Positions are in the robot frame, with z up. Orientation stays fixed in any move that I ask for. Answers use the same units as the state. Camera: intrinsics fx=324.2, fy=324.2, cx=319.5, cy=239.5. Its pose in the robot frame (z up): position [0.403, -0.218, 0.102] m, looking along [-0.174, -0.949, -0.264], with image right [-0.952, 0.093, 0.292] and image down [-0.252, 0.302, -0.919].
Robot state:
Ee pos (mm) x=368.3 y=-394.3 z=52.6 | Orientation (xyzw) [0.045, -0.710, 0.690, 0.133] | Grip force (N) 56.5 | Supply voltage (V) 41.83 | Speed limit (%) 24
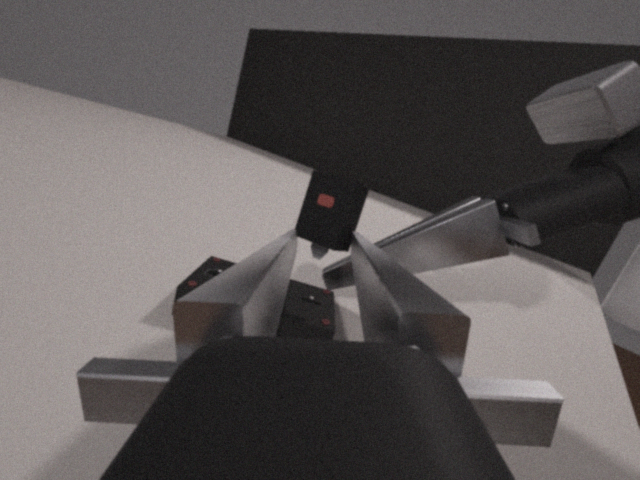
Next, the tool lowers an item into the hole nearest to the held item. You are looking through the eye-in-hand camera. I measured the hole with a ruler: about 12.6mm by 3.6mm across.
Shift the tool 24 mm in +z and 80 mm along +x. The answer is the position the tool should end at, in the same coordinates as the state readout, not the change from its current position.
x=448.3 y=-394.3 z=76.6
